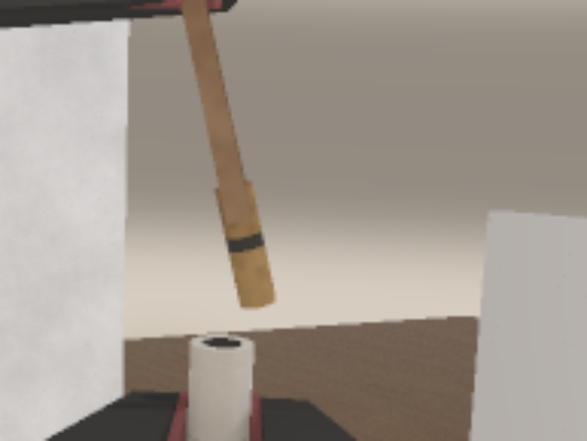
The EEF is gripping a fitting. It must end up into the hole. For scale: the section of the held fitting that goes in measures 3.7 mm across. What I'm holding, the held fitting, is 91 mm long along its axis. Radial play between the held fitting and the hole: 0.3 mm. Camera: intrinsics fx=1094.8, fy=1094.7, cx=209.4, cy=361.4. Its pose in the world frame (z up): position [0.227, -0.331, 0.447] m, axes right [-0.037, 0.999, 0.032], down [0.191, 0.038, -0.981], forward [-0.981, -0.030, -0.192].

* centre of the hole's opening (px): (222,342)
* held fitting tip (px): (258,303)
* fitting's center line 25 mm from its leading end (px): (203,49)
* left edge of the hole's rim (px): (202,341)
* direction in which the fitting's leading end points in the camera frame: [0.22, 0.93, 0.29]
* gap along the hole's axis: 5.6 mm
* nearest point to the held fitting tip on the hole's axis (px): (224,291)
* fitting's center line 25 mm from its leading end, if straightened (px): (273,42)
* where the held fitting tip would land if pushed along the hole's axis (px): (255,357)
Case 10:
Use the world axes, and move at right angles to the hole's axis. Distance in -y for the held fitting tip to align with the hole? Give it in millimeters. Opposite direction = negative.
3.5
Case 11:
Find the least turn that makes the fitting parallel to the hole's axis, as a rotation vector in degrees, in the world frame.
[-15, -2, 1]
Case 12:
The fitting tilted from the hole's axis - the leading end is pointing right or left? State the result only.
right
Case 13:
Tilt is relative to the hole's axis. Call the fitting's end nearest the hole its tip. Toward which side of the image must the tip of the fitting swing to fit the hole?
Left
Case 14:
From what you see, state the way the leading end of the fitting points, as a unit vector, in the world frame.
[-0.12, 0.24, -0.96]
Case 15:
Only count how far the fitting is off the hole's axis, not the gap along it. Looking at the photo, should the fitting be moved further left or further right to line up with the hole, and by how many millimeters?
Further left, 3.5 mm
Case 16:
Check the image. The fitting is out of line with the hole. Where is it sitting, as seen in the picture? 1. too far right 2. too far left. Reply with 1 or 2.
1
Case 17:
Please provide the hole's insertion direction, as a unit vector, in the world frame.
[-0.08, -0.02, -1.00]
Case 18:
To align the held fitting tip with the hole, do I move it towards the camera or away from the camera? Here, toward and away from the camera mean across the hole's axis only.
away
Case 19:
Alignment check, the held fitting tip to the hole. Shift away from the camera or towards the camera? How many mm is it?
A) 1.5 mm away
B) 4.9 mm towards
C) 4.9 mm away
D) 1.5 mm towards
C
